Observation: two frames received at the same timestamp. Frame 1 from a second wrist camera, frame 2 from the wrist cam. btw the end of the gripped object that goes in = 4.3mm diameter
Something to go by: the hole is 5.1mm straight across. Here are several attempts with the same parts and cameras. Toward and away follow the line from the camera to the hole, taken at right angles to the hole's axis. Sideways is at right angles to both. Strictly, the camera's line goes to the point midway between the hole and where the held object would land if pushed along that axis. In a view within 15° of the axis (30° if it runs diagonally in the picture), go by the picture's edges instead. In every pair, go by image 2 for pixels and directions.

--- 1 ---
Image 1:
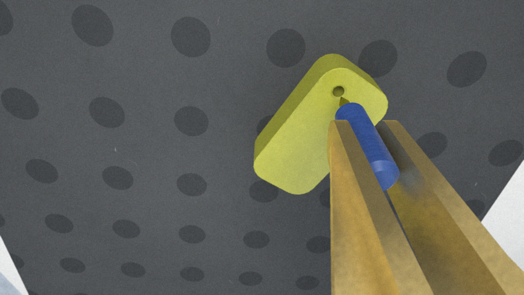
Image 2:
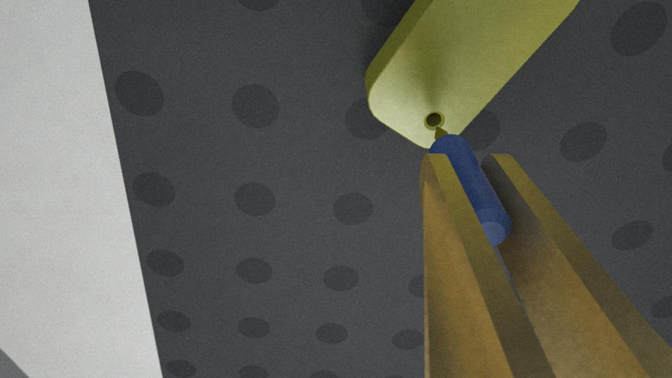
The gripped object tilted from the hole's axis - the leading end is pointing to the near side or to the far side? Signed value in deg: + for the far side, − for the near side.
0
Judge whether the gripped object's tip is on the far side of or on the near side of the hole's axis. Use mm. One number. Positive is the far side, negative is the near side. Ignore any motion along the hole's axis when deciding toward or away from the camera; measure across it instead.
0.0
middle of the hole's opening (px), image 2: [434, 120]
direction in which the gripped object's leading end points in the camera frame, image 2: [0.01, -0.55, 0.84]

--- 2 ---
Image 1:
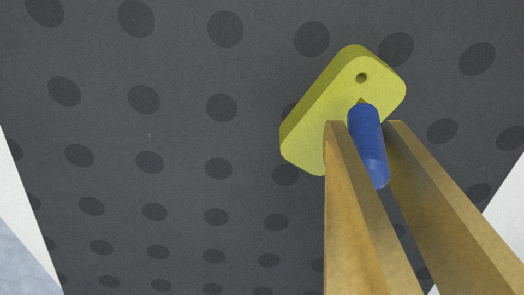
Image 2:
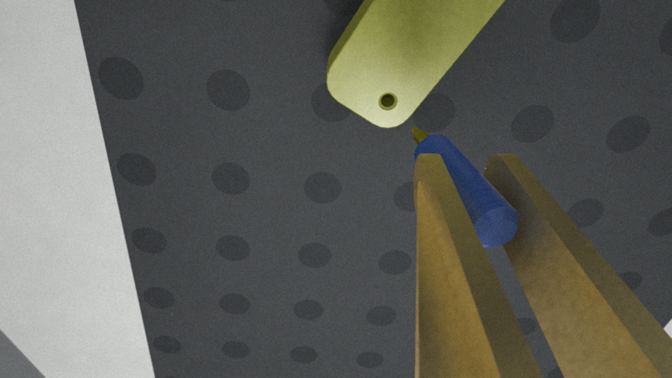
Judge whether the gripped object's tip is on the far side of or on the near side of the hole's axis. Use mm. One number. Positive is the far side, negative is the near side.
2.4
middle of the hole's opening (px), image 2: [387, 101]
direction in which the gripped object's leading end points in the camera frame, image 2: [-0.19, -0.54, 0.82]
